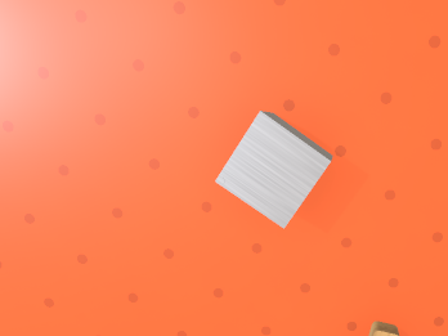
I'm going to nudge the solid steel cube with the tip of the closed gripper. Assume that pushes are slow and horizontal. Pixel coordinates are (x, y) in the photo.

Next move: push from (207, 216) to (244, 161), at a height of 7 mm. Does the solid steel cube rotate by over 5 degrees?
Yes.
